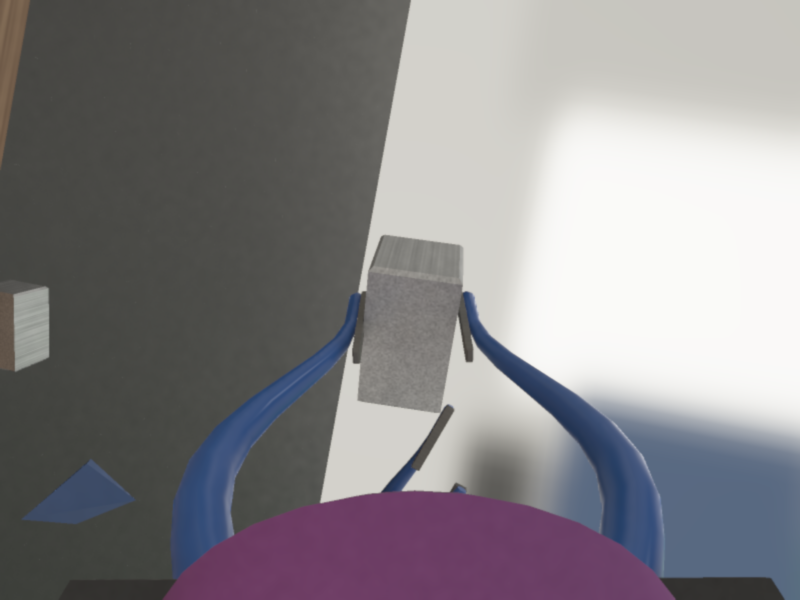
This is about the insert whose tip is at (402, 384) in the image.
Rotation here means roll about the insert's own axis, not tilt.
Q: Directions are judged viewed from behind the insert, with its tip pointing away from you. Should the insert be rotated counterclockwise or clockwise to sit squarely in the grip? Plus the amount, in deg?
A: Counterclockwise, 5 deg
